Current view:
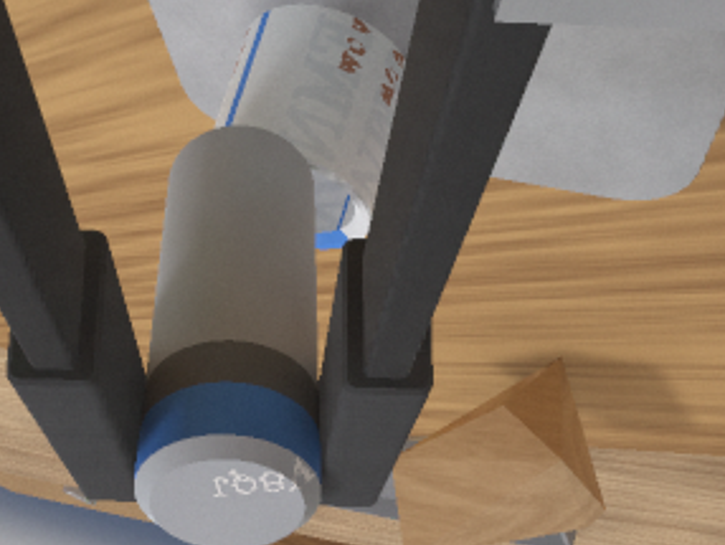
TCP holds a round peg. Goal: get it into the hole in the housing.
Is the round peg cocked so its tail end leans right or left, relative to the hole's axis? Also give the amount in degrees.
right, 10°
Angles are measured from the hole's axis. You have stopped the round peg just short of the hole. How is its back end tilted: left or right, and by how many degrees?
Right, 10°
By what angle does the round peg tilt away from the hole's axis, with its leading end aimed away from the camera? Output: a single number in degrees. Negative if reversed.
27
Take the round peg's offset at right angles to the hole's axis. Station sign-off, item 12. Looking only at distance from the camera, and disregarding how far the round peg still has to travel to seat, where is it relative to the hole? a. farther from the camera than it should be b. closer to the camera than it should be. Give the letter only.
b
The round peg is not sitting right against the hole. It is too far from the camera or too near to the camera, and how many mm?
Too near to the camera, by 10 mm.
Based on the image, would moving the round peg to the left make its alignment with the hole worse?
Yes
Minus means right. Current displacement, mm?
8 mm
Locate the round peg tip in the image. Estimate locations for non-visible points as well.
x=242, y=183
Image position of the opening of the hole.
x=284, y=202
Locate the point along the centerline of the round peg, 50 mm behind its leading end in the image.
x=231, y=425
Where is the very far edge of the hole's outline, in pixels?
x=273, y=232
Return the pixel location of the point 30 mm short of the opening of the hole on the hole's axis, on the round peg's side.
x=232, y=363
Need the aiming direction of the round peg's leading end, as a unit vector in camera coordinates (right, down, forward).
[0.00, -0.82, 0.57]
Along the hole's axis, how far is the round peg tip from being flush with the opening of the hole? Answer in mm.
5 mm
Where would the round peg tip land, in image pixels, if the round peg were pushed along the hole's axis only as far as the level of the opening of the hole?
x=250, y=156
